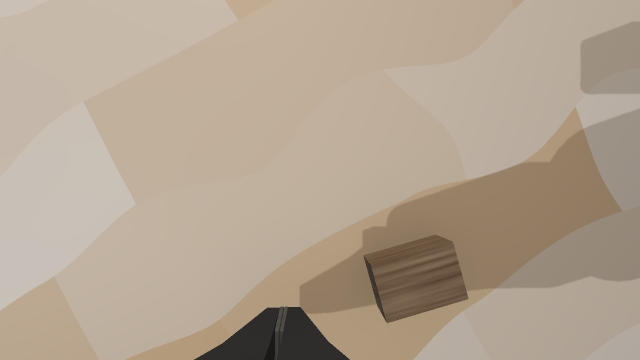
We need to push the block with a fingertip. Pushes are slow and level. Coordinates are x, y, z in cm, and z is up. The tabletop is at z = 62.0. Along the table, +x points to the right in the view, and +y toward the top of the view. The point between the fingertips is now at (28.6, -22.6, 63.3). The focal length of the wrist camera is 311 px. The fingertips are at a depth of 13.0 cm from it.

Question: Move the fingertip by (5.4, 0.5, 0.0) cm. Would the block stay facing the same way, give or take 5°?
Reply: No
